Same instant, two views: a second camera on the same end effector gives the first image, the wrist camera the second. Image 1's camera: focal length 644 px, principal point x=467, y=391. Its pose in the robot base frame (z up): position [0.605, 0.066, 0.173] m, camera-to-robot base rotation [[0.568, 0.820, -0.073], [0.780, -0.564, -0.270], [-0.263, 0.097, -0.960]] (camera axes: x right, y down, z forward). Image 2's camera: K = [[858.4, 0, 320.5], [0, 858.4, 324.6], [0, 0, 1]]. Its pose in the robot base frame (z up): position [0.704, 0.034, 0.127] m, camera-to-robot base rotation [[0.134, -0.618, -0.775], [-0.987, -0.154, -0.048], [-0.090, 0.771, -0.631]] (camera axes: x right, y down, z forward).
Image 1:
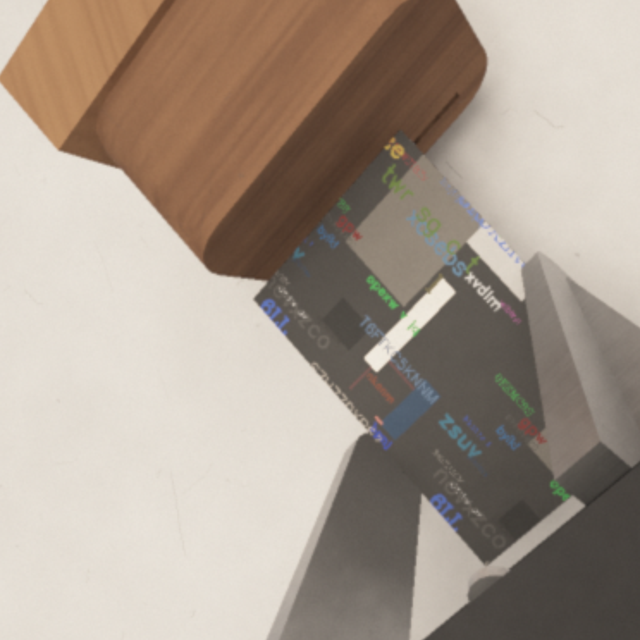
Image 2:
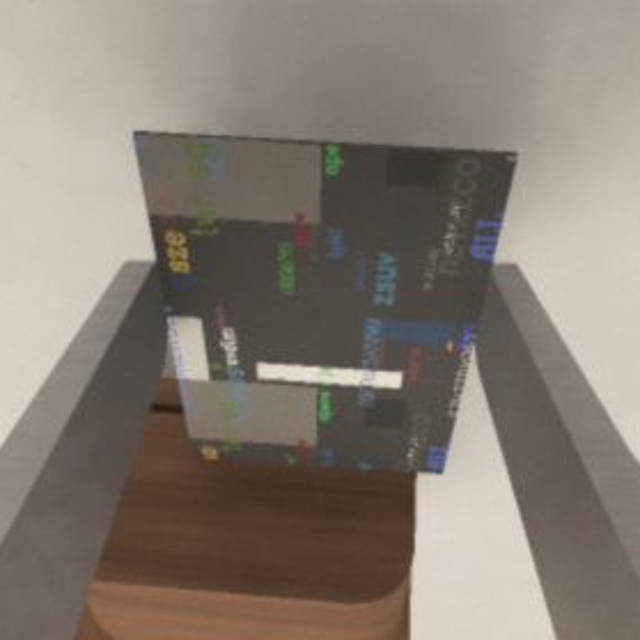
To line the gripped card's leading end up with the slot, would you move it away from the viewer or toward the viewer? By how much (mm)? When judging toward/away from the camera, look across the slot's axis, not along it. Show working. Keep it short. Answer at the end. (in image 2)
Image 2: leading end at x=317, y=464, slot at x=261, y=416
Image 1: leading end at x=323, y=218, slot at x=380, y=182
Let g be the gap along the axis, d the offset away from image 2's camera, and s the offset to the right in image 2
s ≈ 12.0 mm
In image 2 it looks -11.5 mm out along the axis: 0.55 g + 0.83 d - 0.05 s = -11.5
In image 1 it looks -3.3 mm out along the axis: 0.91 g + 0.4 d + 0.12 s = -3.3
Solving: g = 0.8 mm, d = -13.7 mm
Answer: 13.7 mm away
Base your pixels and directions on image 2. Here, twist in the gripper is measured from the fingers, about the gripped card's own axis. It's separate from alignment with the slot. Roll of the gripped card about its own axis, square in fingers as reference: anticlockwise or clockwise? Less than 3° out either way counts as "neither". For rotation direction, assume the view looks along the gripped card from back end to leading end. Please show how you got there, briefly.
Across its leading end, its midline runs from x=199, y=456 to x=436, y=472
Square in the fingers, that would run from x=198, y=462 to x=436, y=466
So it's rolled about 4° clockwise
Answer: clockwise
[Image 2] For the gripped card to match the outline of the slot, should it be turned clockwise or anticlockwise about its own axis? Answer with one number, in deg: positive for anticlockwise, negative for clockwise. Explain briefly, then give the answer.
Across its leading end, its midline runs from x=199, y=456 to x=436, y=472
Matched to the slot, that would run from x=200, y=454 to x=436, y=474
So it's rolled about 1° anticlockwise
Answer: -1
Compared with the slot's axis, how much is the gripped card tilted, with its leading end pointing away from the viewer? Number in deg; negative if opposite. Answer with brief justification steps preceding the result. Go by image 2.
Leading end at x=317, y=464
50 mm back along its center line: x=320, y=312
If it were straight, that would be at x=318, y=316
The difference has a component of 4.1 px away from the viewer
At about 4.48 px/mm, that's 4.1 / 4.48 = 0.9 mm
Its back end leans asin(0.9 / 50) = 1° that way, so its leading end points toward the viewer
Answer: -1
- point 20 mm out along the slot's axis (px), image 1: x=433, y=240
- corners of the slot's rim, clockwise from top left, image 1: x=457, y=92, x=460, y=95, x=310, y=263, x=306, y=262
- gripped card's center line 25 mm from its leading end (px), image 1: x=393, y=296
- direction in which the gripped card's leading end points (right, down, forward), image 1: [-0.66, -0.74, 0.09]
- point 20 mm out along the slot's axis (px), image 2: x=256, y=363
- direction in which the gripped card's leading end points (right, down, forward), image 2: [-0.01, 0.65, 0.76]
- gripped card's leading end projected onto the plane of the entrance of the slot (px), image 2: x=317, y=466
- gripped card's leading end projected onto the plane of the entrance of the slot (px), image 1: x=321, y=216
